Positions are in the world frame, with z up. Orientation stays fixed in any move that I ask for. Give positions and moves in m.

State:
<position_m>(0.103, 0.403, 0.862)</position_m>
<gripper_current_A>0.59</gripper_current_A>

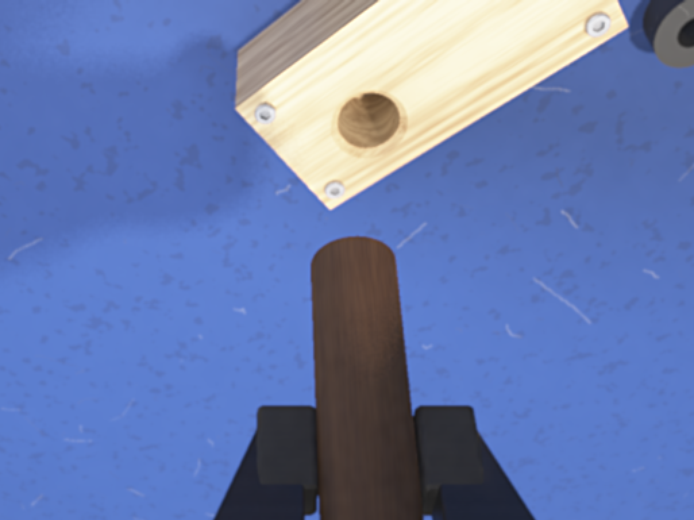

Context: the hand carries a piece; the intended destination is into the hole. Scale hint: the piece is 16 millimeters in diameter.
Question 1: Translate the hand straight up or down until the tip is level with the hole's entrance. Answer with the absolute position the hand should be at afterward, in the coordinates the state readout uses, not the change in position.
(0.103, 0.403, 0.787)
